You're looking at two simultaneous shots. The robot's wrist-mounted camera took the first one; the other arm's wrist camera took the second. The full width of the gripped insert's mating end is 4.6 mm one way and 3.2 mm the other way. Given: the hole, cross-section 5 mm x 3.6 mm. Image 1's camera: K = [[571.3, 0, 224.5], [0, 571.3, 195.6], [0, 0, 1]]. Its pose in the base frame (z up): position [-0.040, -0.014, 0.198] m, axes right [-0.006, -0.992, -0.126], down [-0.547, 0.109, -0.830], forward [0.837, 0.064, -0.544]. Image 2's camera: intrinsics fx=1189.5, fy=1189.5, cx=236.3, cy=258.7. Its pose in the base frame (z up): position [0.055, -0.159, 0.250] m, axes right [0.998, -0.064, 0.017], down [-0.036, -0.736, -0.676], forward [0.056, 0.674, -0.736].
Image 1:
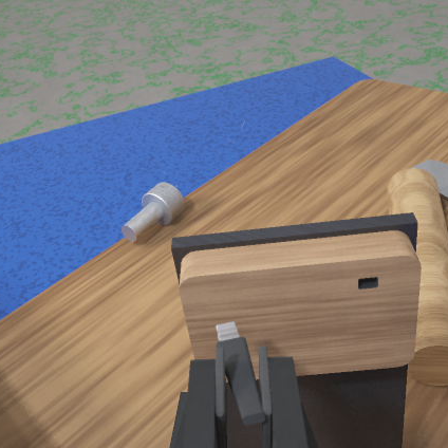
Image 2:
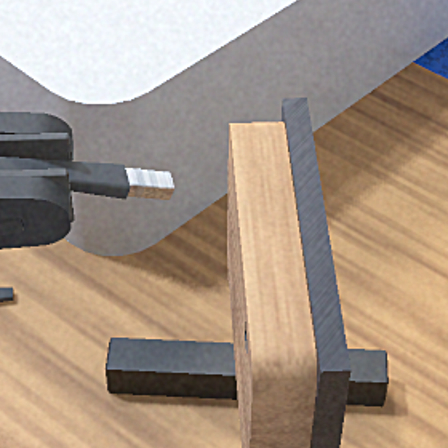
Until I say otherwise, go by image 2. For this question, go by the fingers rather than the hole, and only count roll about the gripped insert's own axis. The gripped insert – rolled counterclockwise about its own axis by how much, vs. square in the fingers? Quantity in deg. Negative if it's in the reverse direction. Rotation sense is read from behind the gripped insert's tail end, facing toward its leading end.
7
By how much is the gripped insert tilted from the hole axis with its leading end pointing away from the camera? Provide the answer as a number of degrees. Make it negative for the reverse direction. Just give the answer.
22
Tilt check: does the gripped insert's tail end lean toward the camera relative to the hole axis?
Yes
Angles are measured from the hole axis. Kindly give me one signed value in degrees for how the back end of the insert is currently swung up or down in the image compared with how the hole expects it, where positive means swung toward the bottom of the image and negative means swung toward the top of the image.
-6°
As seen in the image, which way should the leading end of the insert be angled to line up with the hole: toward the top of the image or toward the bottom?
top
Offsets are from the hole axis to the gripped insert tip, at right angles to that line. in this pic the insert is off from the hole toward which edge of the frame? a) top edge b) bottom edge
a
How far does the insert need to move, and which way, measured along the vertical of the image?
26.6 mm toward the bottom
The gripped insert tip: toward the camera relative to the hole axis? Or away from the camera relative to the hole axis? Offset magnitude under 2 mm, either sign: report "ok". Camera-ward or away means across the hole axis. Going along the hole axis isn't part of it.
Away
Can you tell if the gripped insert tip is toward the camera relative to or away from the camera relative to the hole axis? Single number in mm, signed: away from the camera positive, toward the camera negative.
23.6
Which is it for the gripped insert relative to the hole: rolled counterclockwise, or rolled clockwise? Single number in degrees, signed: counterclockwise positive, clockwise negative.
1
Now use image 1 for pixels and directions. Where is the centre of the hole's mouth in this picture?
(368, 283)
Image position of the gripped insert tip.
(226, 329)
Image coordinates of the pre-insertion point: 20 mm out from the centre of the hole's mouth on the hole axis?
(387, 344)
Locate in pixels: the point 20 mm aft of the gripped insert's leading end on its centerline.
(239, 371)
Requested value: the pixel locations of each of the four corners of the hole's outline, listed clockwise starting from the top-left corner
(358, 278), (378, 276), (378, 287), (358, 289)
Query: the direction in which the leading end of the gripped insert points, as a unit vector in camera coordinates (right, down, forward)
[-0.13, -0.21, 0.97]
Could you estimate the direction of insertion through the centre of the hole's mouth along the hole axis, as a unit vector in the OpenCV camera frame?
[-0.01, -0.55, 0.84]
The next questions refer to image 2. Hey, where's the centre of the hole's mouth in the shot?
(245, 338)
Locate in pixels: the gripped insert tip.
(169, 186)
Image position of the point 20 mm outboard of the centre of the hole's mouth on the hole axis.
(122, 343)
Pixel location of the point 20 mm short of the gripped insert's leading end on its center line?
(63, 175)
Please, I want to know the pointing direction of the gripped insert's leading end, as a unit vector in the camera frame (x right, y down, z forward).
[0.91, 0.07, 0.42]
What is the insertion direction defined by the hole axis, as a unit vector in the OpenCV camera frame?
[1.00, -0.04, 0.06]
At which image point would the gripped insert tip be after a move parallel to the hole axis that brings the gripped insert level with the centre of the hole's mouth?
(232, 184)
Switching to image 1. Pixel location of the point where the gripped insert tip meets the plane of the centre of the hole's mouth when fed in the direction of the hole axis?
(226, 295)
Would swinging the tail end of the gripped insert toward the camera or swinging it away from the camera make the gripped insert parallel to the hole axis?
Away
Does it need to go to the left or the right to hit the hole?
right
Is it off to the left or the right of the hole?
left
